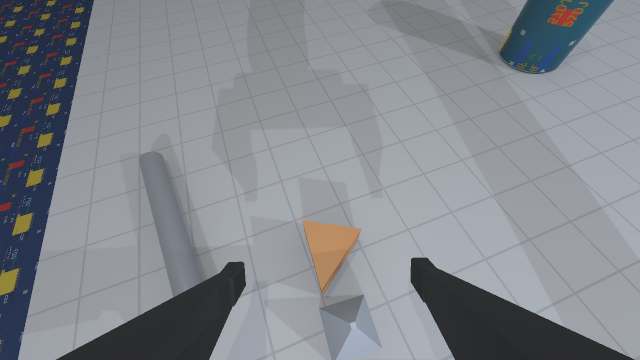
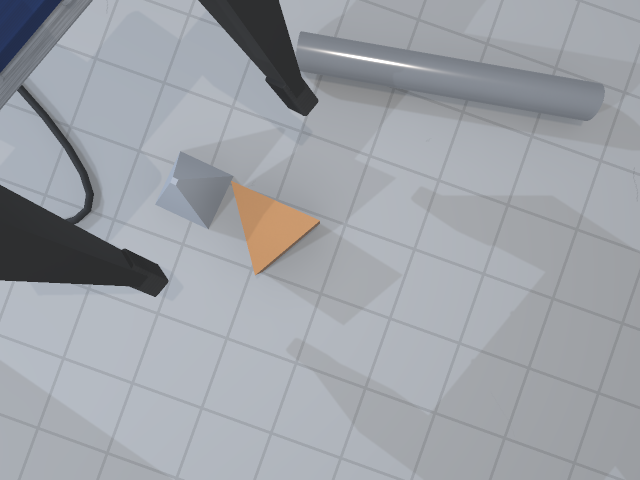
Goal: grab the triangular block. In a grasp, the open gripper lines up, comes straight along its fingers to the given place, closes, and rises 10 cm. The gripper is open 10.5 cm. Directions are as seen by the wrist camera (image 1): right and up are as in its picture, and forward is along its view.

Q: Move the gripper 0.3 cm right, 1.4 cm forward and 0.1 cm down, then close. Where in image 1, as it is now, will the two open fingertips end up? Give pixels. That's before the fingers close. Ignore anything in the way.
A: (255, 268) and (407, 264)

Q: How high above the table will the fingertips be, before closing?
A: 3.4 cm

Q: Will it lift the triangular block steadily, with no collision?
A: No.
